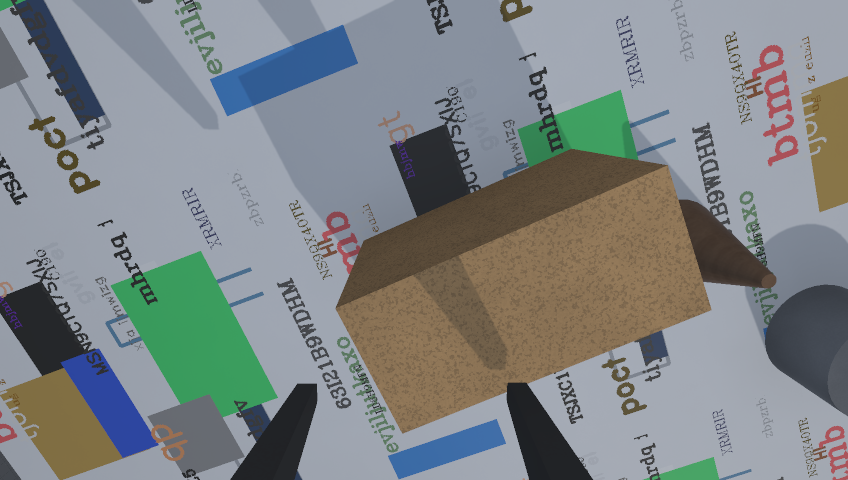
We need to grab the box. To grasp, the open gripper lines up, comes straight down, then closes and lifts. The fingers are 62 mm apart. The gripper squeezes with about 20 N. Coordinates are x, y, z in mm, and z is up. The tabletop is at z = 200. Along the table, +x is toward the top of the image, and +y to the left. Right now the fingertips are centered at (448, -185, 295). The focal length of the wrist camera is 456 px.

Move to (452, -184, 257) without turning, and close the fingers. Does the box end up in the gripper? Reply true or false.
false

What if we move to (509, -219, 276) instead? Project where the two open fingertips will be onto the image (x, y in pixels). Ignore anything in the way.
(420, 195) and (605, 196)

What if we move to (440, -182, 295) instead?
(308, 412) and (496, 411)

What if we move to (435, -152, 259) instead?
(254, 370) and (407, 369)

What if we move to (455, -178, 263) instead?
(313, 327) and (472, 327)

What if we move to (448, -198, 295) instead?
(358, 390) and (546, 390)

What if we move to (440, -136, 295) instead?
(166, 414) and (356, 413)

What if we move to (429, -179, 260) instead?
(321, 383) and (472, 383)
